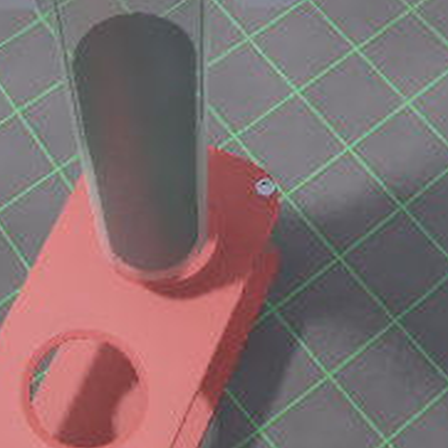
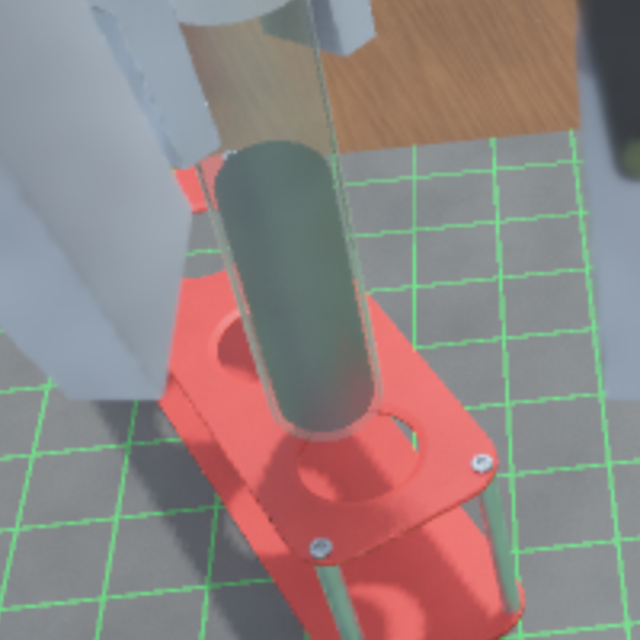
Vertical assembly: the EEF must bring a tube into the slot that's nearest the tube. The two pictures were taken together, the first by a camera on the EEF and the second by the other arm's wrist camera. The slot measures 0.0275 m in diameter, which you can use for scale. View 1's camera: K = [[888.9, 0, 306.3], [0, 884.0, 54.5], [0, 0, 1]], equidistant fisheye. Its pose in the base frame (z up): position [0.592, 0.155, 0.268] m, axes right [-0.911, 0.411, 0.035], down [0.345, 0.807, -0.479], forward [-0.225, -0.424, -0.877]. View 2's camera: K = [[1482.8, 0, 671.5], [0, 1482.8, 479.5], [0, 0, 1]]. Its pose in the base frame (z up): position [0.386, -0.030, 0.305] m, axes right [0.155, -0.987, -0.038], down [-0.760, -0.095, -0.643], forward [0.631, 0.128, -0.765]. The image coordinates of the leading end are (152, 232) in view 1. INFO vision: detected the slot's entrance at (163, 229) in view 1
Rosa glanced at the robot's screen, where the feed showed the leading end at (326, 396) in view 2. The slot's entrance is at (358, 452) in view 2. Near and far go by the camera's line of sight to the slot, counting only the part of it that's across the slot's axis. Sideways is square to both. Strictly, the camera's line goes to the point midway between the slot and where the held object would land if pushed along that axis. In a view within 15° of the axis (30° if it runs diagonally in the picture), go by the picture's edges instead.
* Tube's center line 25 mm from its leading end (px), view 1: (146, 181)
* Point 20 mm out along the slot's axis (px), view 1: (153, 204)
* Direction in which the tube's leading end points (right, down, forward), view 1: [-0.10, 0.60, 0.79]
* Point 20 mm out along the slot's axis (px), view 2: (339, 391)
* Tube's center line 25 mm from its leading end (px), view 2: (309, 326)
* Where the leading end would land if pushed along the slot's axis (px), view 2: (340, 442)
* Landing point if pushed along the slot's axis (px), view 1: (160, 250)

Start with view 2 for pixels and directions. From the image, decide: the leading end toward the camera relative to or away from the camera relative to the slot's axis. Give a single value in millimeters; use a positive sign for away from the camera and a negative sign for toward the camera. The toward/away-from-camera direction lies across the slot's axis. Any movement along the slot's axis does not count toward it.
4.6

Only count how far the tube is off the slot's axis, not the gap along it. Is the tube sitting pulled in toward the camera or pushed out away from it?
Pushed out away from the camera, 4.6 mm.

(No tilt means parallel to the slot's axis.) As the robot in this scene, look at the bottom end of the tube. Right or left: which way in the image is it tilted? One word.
left

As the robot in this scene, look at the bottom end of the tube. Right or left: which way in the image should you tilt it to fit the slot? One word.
right

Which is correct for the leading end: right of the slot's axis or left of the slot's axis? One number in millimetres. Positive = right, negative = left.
-2.9

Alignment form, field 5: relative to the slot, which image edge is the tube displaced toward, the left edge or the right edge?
Left edge

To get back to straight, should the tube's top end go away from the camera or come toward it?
Away

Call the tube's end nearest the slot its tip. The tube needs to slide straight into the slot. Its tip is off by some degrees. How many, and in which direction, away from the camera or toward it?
9 degrees, away from the camera.

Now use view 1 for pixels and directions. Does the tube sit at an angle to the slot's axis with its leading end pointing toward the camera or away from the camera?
Toward
